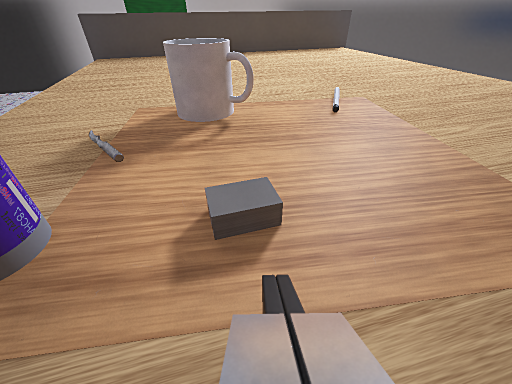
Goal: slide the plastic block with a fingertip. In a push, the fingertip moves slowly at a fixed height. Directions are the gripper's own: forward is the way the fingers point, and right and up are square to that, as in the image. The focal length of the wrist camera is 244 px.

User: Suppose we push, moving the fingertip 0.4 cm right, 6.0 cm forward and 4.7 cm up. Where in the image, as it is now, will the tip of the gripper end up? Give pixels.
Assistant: [272, 202]

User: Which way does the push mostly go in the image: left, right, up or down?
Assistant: up

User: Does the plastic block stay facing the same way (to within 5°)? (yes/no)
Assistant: no
